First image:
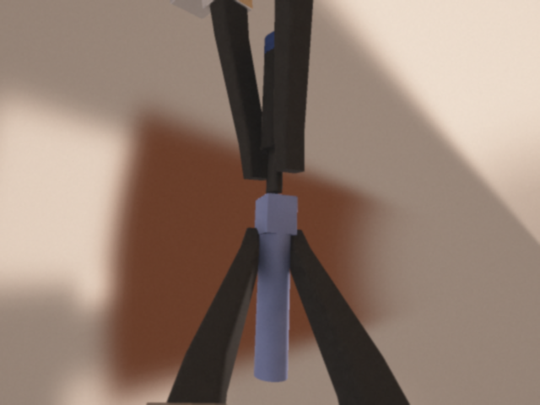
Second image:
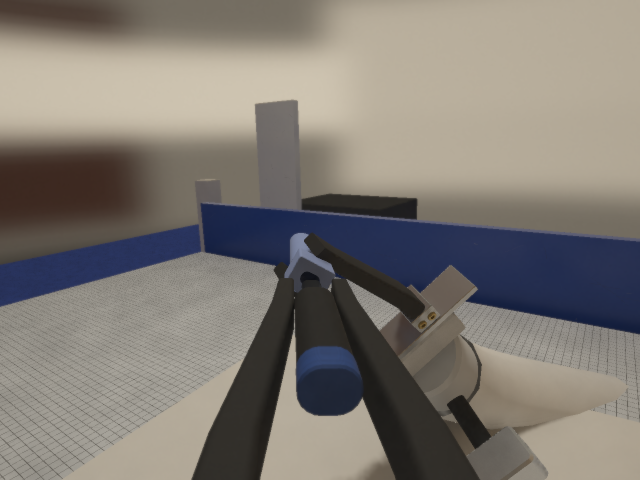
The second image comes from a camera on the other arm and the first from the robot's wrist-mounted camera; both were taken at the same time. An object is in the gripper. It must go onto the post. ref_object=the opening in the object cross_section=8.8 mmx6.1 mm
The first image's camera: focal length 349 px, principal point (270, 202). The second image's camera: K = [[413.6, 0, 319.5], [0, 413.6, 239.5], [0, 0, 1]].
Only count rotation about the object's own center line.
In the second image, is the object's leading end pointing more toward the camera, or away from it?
toward

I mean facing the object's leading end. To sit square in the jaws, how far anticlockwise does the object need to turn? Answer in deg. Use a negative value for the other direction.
-17

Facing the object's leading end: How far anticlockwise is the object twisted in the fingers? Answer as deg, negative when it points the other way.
17
